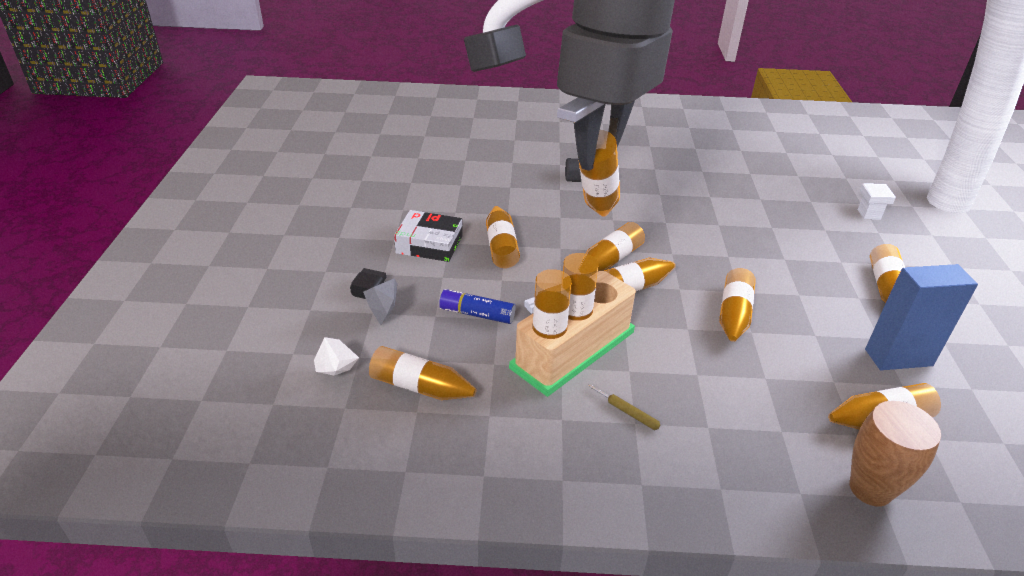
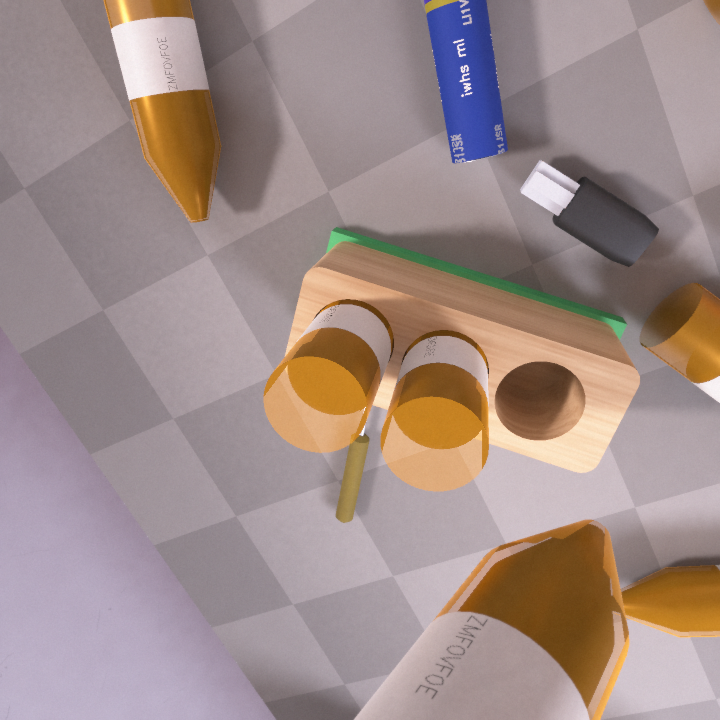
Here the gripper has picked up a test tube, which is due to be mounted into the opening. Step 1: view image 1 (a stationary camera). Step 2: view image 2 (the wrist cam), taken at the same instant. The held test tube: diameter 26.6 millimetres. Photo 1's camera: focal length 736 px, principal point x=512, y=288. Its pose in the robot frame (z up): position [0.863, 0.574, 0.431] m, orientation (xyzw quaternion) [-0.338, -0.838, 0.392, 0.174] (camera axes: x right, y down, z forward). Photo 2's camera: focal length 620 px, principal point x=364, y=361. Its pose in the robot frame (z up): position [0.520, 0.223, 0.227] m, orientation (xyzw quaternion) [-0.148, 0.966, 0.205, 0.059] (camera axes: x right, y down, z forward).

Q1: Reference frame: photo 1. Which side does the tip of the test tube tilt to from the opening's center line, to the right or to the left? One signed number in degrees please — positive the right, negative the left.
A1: +7
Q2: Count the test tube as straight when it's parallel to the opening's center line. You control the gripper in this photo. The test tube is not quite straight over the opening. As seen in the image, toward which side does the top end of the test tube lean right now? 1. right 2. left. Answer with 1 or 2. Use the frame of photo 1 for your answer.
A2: 2
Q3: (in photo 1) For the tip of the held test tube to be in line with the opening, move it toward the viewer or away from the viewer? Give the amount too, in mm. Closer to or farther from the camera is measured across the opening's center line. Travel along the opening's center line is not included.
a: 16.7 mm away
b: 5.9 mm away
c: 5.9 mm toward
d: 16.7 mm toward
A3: c
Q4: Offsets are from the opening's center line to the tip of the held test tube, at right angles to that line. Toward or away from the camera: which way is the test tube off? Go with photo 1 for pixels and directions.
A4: Away from the camera
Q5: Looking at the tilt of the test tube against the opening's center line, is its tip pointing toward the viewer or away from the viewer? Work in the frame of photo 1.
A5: Away
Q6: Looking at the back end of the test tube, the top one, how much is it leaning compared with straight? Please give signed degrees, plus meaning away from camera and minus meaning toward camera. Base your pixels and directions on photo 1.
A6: -26°
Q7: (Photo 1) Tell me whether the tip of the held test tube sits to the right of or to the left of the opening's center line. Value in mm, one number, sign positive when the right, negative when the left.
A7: -5.7
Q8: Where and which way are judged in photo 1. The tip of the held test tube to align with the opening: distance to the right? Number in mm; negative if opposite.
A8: +5.7
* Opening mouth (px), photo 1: x=600, y=292
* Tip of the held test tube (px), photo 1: x=603, y=212
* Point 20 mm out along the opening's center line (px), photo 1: x=603, y=273
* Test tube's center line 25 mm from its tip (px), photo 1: x=601, y=194
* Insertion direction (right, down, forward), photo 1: [-0.03, 0.78, 0.63]
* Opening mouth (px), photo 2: x=539, y=402
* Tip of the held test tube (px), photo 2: x=593, y=534
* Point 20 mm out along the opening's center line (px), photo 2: x=545, y=433
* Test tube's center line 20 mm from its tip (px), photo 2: x=555, y=597
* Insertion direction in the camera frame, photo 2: [0.17, -0.38, 0.91]
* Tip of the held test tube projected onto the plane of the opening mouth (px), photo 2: x=554, y=381
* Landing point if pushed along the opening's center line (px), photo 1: x=594, y=287
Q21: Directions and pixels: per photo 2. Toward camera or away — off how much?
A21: 6.0 mm toward the camera.
